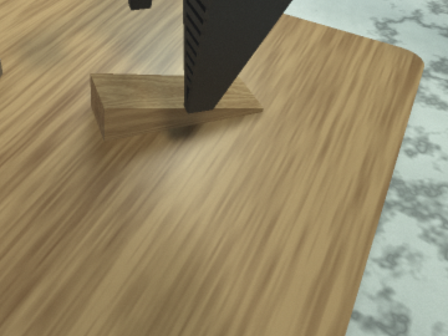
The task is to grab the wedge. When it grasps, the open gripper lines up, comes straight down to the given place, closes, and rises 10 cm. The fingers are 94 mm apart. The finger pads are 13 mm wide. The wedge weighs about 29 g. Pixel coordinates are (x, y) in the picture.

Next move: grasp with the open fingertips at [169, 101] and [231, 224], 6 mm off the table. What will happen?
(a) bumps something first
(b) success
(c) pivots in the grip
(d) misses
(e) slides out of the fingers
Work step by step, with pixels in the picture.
Way in: a finger hits the wedge at [161, 88].
Answer: a
